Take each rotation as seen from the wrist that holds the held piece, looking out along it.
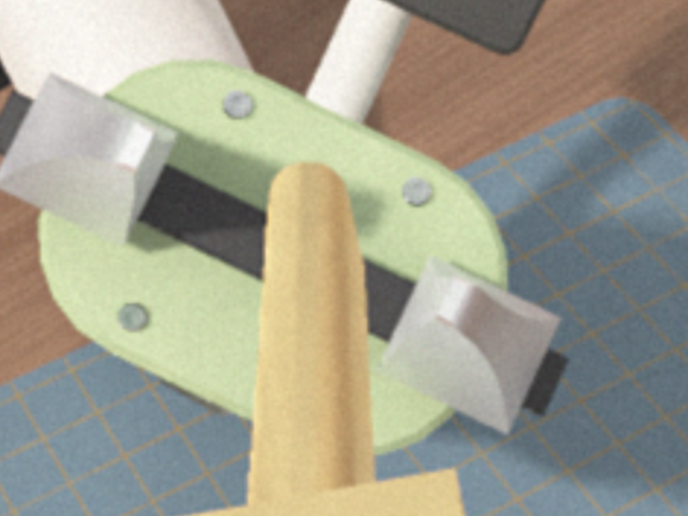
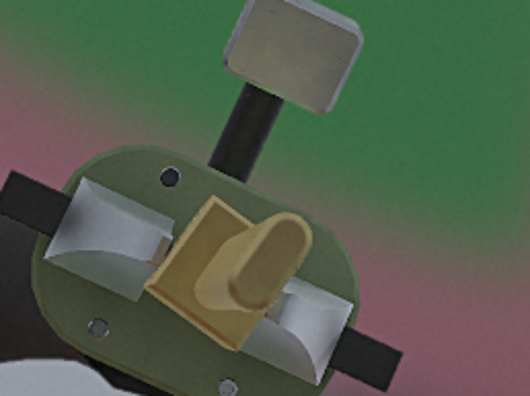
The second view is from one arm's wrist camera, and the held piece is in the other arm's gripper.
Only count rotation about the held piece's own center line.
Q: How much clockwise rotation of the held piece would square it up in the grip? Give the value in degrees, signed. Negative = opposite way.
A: 11
